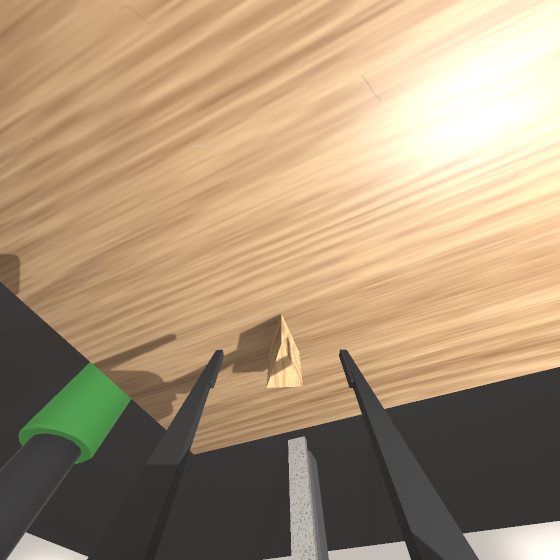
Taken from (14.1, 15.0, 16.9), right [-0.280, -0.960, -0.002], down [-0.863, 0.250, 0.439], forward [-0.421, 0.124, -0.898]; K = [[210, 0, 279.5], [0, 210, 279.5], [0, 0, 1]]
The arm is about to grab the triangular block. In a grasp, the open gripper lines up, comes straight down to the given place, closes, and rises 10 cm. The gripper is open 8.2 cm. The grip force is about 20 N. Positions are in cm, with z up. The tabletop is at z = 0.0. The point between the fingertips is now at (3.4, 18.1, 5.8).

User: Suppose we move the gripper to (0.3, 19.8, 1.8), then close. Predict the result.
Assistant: It's held firmly, and lifts cleanly.

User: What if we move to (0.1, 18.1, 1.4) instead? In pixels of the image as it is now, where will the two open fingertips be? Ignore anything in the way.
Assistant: (248, 343) and (333, 342)

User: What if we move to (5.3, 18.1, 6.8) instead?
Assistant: (207, 342) and (338, 342)

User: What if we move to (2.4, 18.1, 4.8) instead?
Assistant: (231, 352) and (338, 352)

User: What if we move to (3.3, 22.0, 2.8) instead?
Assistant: (189, 336) and (284, 336)

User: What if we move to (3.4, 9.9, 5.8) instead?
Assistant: (338, 326) and (462, 326)

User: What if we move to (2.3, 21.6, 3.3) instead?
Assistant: (197, 348) and (293, 347)

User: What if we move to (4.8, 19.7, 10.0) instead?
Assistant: (163, 401) and (324, 401)

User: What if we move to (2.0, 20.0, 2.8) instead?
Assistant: (217, 342) and (311, 342)
